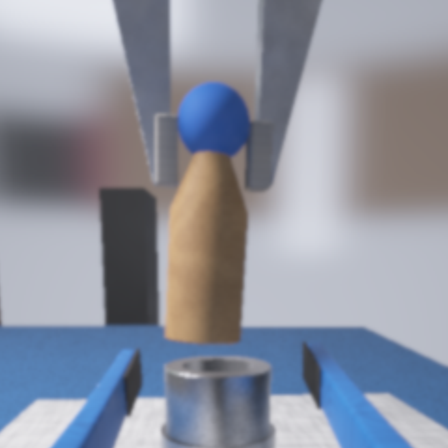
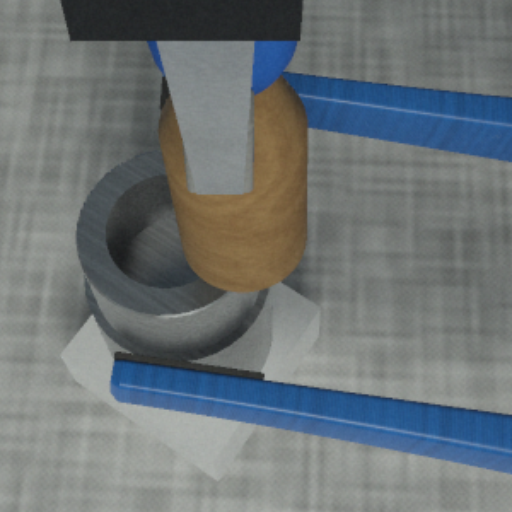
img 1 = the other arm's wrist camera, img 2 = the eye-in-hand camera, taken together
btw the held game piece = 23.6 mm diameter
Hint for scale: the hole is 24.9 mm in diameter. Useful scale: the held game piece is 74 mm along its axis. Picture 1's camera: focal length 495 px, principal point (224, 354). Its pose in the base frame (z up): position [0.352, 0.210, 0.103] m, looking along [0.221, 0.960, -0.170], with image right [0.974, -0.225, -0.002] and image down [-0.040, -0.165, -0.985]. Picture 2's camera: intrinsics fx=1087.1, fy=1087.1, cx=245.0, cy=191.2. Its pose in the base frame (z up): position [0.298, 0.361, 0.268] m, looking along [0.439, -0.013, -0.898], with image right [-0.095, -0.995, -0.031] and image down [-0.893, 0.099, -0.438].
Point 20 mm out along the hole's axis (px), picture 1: (217, 307)
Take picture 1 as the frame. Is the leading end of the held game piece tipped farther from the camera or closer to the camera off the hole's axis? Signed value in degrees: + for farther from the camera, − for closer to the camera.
-1
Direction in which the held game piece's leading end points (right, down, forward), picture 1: [-0.06, 0.99, 0.15]
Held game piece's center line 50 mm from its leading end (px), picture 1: (211, 171)
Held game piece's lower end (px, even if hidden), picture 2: (244, 236)
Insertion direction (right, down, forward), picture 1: [0.00, 0.99, 0.17]
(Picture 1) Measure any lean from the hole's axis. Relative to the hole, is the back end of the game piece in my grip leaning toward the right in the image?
Yes
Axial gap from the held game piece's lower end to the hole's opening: 11 mm
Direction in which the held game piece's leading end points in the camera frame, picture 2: [0.05, 0.49, 0.87]
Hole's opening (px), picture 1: (217, 365)
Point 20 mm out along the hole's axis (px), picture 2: (156, 185)
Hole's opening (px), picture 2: (167, 229)
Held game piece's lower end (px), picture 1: (202, 339)
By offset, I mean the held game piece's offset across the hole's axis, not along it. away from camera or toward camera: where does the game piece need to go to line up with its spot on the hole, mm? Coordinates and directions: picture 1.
away from camera, 16 mm
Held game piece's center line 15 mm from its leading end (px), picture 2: (240, 196)
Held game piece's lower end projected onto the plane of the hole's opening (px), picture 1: (203, 375)
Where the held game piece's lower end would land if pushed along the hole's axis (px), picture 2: (246, 259)
